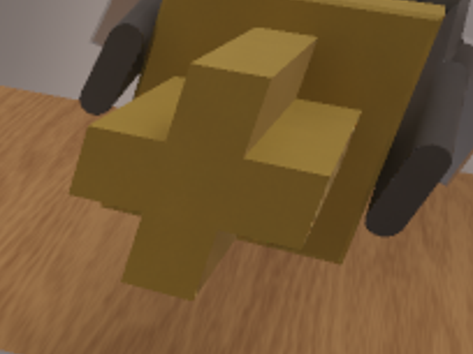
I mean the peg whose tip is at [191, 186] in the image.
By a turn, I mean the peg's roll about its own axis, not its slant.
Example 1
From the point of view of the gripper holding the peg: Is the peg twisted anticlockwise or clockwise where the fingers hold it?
clockwise

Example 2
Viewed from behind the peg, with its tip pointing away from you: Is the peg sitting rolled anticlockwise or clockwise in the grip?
clockwise
